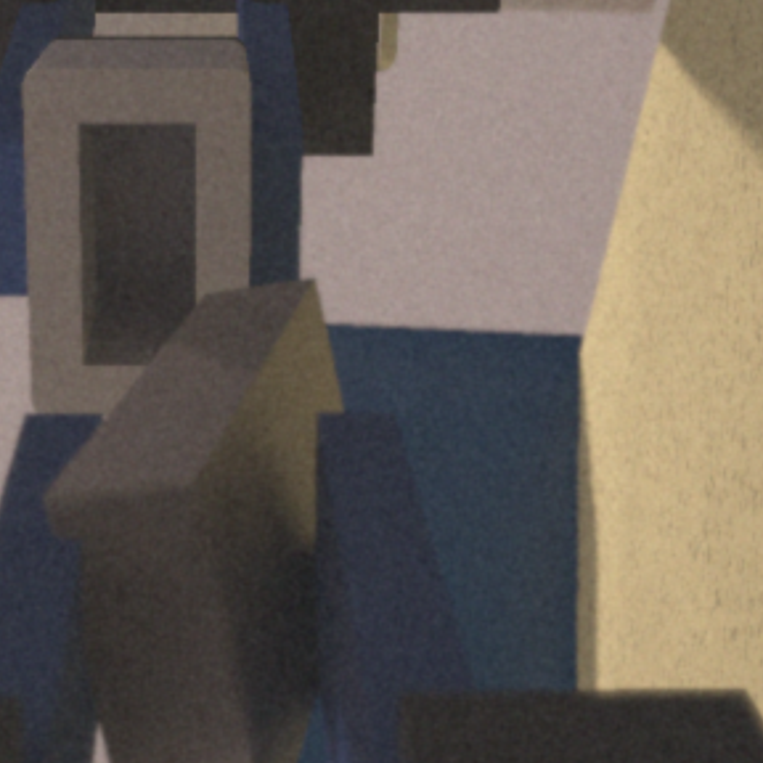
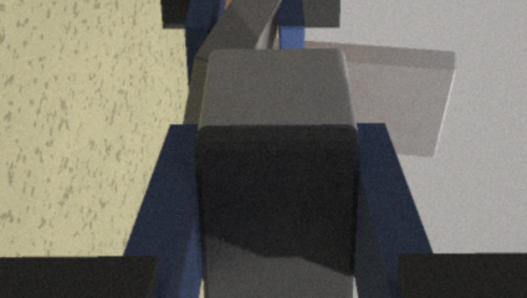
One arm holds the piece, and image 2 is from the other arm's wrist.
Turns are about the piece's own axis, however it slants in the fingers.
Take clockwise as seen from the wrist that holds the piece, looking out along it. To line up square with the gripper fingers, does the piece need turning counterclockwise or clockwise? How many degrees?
Clockwise, 12 degrees
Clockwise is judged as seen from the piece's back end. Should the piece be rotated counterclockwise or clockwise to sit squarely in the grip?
Clockwise
